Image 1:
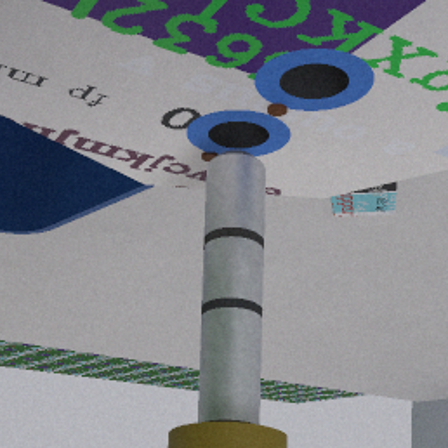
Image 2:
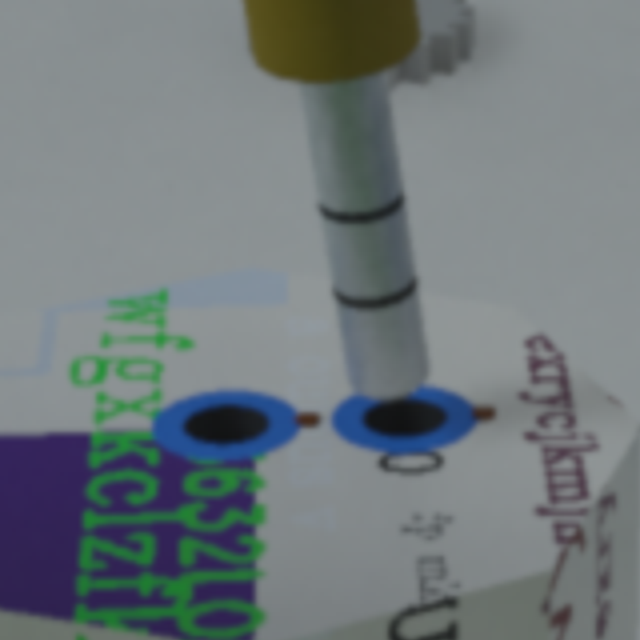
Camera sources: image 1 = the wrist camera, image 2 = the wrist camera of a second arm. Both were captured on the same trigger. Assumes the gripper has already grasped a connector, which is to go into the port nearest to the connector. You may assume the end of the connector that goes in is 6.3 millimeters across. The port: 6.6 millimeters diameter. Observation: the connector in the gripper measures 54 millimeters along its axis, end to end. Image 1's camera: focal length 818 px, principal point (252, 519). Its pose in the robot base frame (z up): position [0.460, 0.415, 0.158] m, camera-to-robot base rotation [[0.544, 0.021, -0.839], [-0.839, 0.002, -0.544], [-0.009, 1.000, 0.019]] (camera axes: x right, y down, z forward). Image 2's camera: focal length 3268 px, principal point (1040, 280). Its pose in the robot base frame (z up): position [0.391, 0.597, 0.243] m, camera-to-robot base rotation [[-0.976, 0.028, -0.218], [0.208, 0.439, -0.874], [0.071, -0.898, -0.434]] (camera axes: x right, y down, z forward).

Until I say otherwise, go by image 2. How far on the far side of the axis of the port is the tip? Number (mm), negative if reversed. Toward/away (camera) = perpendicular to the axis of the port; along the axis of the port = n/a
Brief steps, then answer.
Image 2: tip at (390, 384), port at (404, 418)
Image 1: tip at (236, 162), port at (238, 134)
Let g be the gap along the axis, d the offset away from image 2's camera, and s the offset to the right in image 2
s ≈ -1.0 mm
In image 2 it looks 2.6 mm out along the axis: 0.88 g + 0.48 d = 2.6
In image 1 it looks -0.2 mm across the axis (right is positive): 0.84 d - 0.55 s = -0.2
Solving: g = 3.4 mm, d = -0.9 mm
Final answer: -0.9

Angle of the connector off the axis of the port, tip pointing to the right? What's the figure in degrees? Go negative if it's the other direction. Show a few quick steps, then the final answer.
Tip at (390, 384)
30 mm back along its center line: (337, 42)
If it were straight, that would be at (384, 23)
The difference has a component of 47.5 px to the left
At about 14.01 px/mm, that's 47.5 / 14.01 = 3.4 mm
Its rear end leans asin(3.4 / 30) = 7° that way, so its tip points to the right
Final answer: +7

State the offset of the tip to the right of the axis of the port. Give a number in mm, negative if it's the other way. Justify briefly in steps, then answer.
Tip at (390, 384), port at (404, 418)
Gap along the axis ≈ 3.5 mm
Pushed straight in, it lands at (391, 424)
Its miss has a component of 13.2 px to the left
Scale that way ≈ 13.07 px/mm
Offset = 13.2 / 13.07 = 1.0 mm
Final answer: -1.0

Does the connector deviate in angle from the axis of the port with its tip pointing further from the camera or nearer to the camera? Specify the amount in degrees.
6 deg further

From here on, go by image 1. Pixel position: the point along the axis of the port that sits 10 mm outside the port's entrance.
(237, 227)

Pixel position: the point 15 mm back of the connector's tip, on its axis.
(232, 296)

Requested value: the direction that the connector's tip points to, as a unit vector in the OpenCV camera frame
[0.03, -0.99, 0.13]

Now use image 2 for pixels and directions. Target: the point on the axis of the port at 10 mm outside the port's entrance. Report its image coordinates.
(402, 303)

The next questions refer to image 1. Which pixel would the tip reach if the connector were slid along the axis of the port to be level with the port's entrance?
(236, 129)
